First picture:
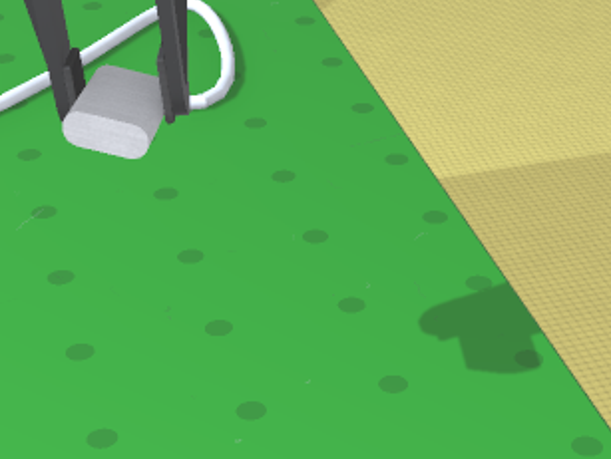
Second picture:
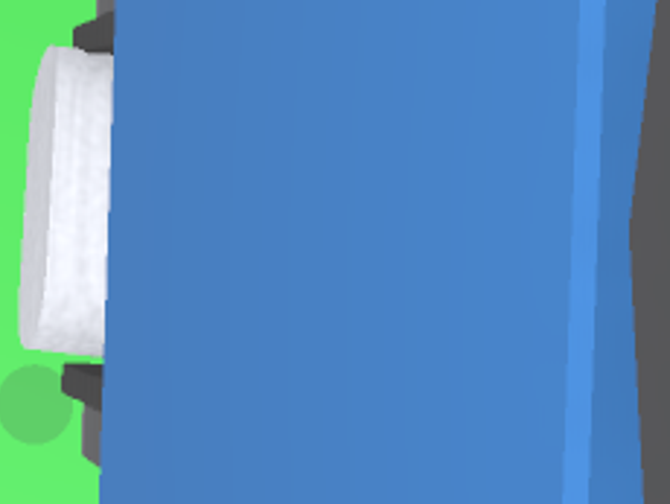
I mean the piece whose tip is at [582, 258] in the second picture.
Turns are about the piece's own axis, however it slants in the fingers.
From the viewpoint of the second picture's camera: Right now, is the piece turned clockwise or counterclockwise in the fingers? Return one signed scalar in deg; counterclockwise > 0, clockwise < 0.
+17
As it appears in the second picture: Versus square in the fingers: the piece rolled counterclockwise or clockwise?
Counterclockwise
